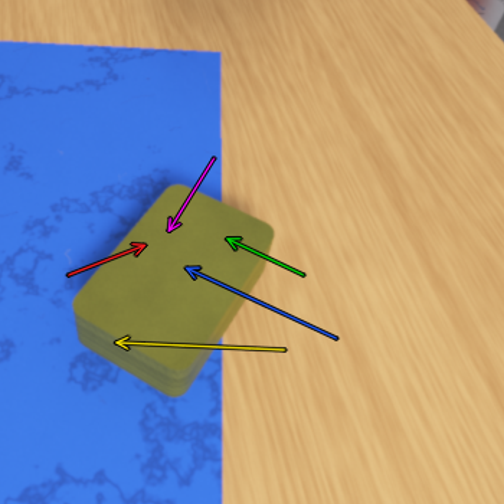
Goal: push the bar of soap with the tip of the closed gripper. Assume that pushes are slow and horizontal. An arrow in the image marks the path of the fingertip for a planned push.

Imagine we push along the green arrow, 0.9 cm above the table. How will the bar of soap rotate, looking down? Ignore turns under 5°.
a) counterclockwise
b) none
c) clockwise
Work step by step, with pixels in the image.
The push goes from (303, 275) to (227, 238).
In the image, it goes mostly left.
The center of mass is at (176, 282). Projected to the push's height, it's at (176, 287).
The push's line passes above the center of mass.
Pushing left, above the center of mass, turns it counterclockwise.
Answer: a
